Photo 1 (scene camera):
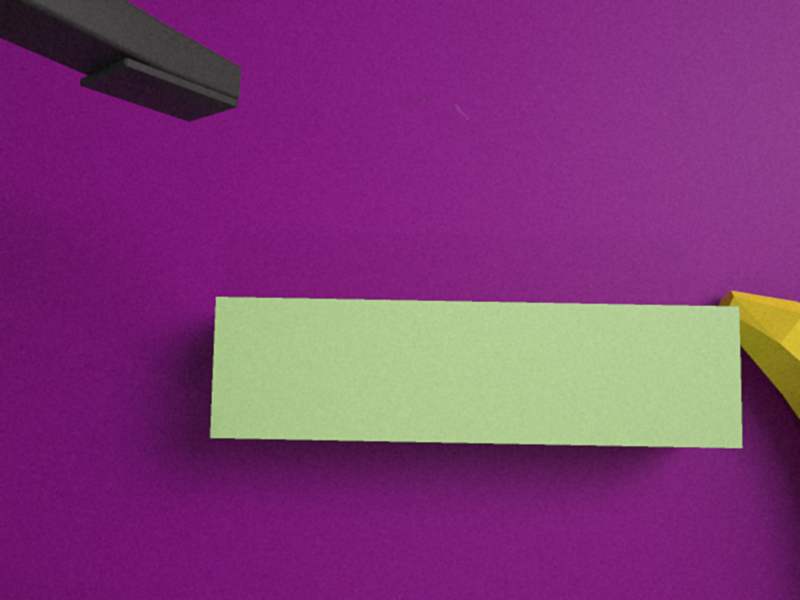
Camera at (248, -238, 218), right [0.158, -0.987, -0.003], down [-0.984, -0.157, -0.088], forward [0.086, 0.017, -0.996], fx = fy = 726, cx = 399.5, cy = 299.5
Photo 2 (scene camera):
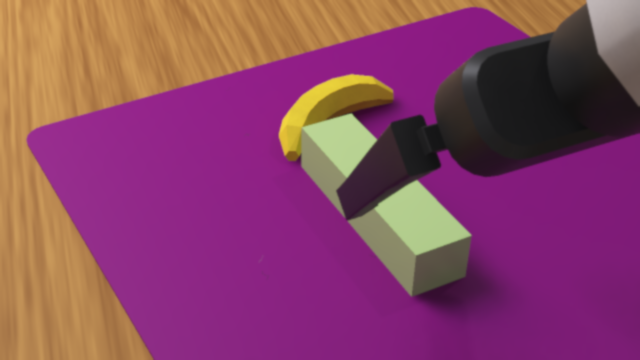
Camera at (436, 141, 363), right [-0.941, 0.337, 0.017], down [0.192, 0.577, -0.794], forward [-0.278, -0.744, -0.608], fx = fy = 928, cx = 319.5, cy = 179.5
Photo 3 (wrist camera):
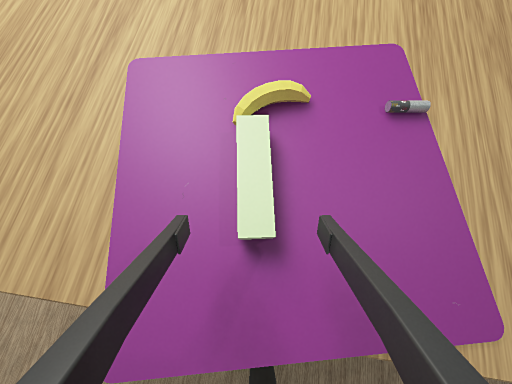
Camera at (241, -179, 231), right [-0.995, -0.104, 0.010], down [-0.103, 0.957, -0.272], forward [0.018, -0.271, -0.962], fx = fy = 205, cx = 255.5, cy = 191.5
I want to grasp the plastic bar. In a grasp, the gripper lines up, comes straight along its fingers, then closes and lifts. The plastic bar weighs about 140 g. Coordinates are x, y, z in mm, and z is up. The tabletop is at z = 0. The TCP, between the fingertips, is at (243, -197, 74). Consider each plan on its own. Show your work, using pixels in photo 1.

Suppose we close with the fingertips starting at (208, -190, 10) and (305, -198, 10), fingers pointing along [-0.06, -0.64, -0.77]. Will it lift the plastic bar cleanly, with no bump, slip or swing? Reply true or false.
Open fingertips: (211, 476) and (299, 147)
Their height above the table: 10 mm
Way in: clear.
The fingers overlap it by 19 mm from their tips.
Width at the pads: 36 mm
Once gripped, the pads press on it head-on.
Weight: about 140 g
Center of mass: (470, 371)
The pads can hold that.
Answer: true

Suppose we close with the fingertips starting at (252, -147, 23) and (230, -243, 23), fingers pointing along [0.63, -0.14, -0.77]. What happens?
Open fingertips: (73, 294) and (409, 431)
Their height above the table: 23 mm
Way in: a finger hits the plastic bar at (409, 439).
Answer: A finger hits the plastic bar on the way in.

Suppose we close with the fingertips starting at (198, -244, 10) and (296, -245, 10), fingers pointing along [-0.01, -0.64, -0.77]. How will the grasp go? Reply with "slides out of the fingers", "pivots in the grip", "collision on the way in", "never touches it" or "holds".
Open fingertips: (393, 543) and (451, 203)
Their height above the table: 10 mm
Way in: clear.
The fingers overlap it by 34 mm from their tips.
Width at the pads: 40 mm
Once gripped, the pads press on it head-on.
Weight: about 140 g
Center of mass: (470, 371)
The pads can hold that.
Answer: holds

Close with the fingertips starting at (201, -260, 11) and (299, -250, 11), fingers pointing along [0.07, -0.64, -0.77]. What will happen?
Open fingertips: (453, 542) and (469, 196)
Their height above the table: 11 mm
Way in: clear.
The fingers overlap it by 33 mm from their tips.
Width at the pads: 36 mm
Once gripped, the pads press on it head-on.
Weight: about 140 g
Center of mass: (470, 371)
The pads can hold that.
Answer: It's held firmly, and lifts cleanly.

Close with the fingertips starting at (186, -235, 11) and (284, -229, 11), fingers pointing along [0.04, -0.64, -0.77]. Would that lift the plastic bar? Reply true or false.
Open fingertips: (357, 582) and (391, 234)
Their height above the table: 11 mm
Way in: clear.
The fingers overlap it by 33 mm from their tips.
Width at the pads: 40 mm
Once gripped, the pads press on it head-on.
Weight: about 140 g
Center of mass: (470, 371)
The pads can hold that.
Answer: true

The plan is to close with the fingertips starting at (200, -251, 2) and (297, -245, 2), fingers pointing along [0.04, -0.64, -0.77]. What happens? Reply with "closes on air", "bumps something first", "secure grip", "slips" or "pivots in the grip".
Open fingertips: (418, 535) and (449, 204)
Their height above the table: 2 mm
Way in: a finger hits the table at (424, 178).
Answer: bumps something first

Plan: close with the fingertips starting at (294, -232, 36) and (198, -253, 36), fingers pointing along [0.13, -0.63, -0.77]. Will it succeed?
Open fingertips: (407, 181) and (428, 574)
Their height above the table: 36 mm
Way in: clear.
The fingers overlap it by 1 mm from their tips.
They meet a corner or a slope.
That's too steep for friction to hold.
Answer: No

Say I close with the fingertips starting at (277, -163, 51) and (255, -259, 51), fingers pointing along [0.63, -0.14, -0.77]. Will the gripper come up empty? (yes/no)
Open fingertips: (107, 189) and (496, 345)
Their height above the table: 51 mm
Way in: clear.
Between the pads: nothing. They close 19 mm short of it.
Answer: yes
